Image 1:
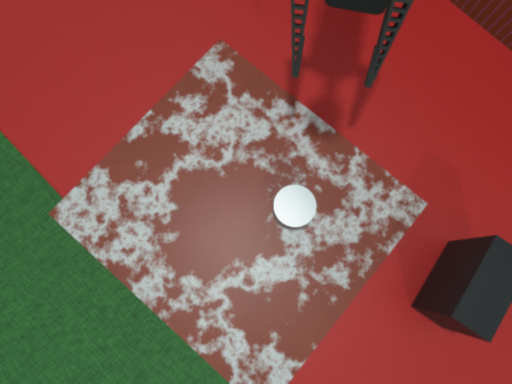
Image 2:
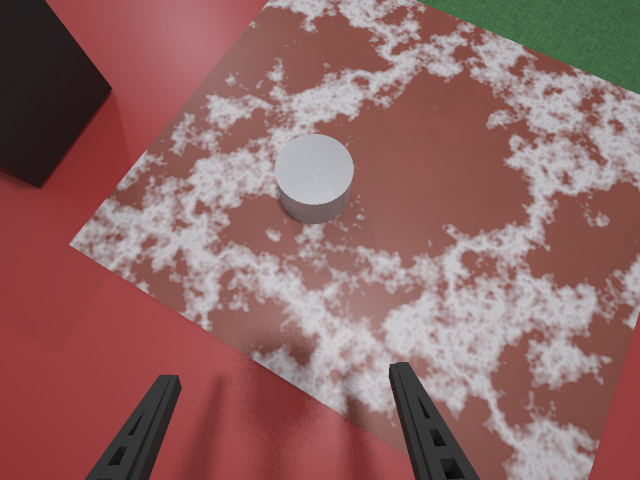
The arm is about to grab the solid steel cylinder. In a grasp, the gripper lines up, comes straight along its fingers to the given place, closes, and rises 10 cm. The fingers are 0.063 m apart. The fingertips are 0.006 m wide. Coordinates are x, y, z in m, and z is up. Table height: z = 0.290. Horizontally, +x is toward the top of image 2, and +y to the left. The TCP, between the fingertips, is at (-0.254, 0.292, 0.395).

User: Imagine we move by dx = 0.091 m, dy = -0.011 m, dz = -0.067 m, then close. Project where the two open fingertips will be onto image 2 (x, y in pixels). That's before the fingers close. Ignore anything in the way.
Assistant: (263, 196) and (377, 191)

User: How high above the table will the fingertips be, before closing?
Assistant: 0.039 m

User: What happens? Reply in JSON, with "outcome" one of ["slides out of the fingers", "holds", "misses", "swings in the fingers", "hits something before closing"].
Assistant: {"outcome": "misses"}
